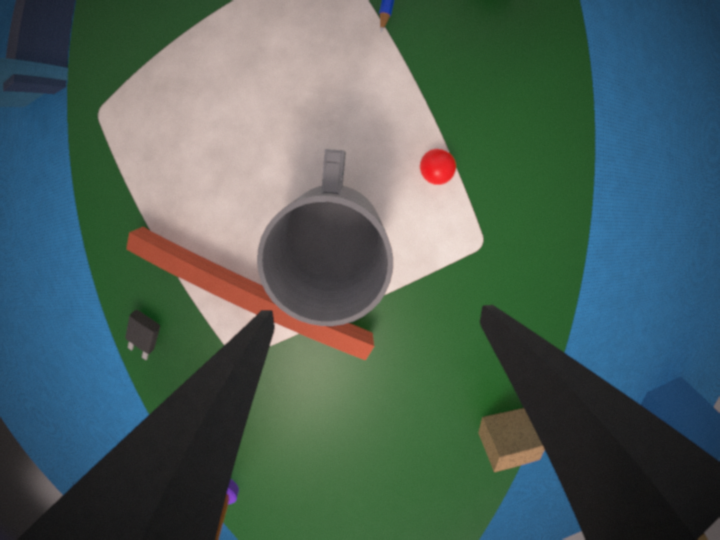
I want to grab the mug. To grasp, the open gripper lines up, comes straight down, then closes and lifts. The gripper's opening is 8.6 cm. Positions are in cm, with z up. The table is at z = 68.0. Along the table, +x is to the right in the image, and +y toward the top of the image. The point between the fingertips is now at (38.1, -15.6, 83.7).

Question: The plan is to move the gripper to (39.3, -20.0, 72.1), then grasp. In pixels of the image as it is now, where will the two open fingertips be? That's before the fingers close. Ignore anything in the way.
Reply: (327, 297) and (434, 295)

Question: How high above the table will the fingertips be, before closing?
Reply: 4.1 cm

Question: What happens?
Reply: A finger hits the mug on the way in.
